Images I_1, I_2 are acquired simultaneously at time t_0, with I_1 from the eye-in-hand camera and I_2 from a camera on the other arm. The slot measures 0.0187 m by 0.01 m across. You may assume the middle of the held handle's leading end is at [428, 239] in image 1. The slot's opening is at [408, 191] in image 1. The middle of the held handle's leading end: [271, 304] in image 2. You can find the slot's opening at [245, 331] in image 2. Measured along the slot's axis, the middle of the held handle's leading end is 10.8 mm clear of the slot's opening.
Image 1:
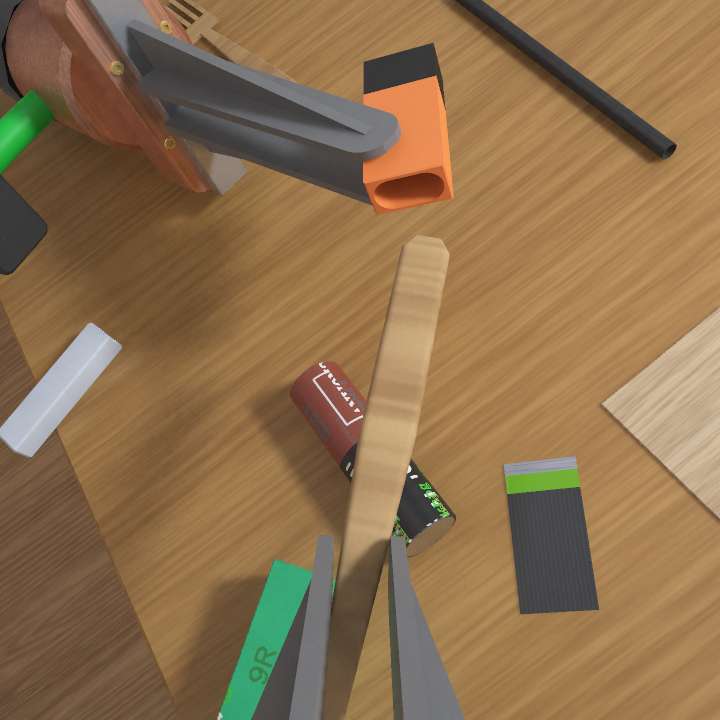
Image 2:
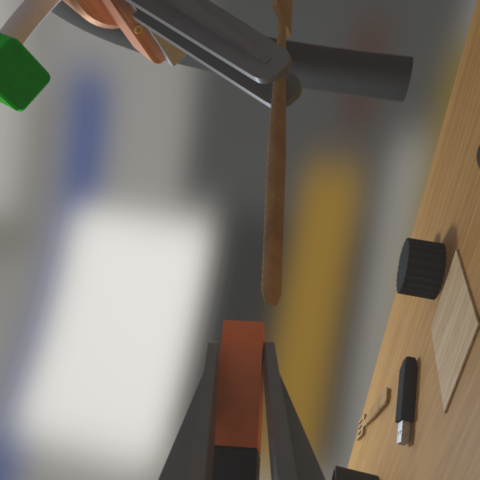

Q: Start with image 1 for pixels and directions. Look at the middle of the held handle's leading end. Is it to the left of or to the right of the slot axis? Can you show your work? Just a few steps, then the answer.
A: Leading end at [428, 239], slot at [408, 191]
Gap along the axis ≈ 10.8 mm
Pushed straight in, it lands at [426, 209]
Its miss has a component of 16.2 px to the right
Scale that way ≈ 3.8 px/mm
Offset = 16.2 / 3.8 = 4.3 mm
=> Right

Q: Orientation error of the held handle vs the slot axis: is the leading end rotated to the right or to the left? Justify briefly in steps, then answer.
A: Leading end at [428, 239]
50 mm back along its center line: [392, 408]
If it were straight, that would be at [438, 405]
The difference has a component of 45.7 px to the left
At about 4.47 px/mm, that's 45.7 / 4.47 = 10.2 mm
Its tail end leans asin(10.2 / 50) = 12° that way, so its leading end points to the right
=> Right

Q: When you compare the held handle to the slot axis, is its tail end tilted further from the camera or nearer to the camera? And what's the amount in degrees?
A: 3 deg further

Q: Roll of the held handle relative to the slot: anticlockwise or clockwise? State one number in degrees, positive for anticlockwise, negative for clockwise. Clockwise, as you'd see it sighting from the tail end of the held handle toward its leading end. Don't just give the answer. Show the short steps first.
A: Across its leading end, its midline runs from [413, 237] to [442, 241]
Matched to the slot, that would run from [414, 240] to [442, 238]
So it's rolled about 18° clockwise
=> -18

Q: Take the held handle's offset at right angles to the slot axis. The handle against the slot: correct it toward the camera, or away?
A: toward the camera
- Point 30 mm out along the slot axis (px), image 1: [412, 279]
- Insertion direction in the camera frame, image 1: [0.00, -0.83, 0.56]
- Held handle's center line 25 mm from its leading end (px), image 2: [273, 233]
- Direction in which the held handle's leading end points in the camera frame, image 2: [-0.06, 0.96, -0.27]
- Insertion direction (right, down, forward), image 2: [-0.07, 0.88, -0.47]
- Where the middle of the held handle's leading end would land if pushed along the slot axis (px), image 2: [269, 334]

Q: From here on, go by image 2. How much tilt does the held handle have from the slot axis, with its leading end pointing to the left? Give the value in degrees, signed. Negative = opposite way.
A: -1

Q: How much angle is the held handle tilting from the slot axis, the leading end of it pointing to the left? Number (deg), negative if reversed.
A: -1

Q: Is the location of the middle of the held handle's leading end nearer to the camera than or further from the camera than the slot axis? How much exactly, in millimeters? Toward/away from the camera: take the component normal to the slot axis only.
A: 2.3 mm further

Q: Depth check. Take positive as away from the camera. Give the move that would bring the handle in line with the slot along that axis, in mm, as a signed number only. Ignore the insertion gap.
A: -2.3
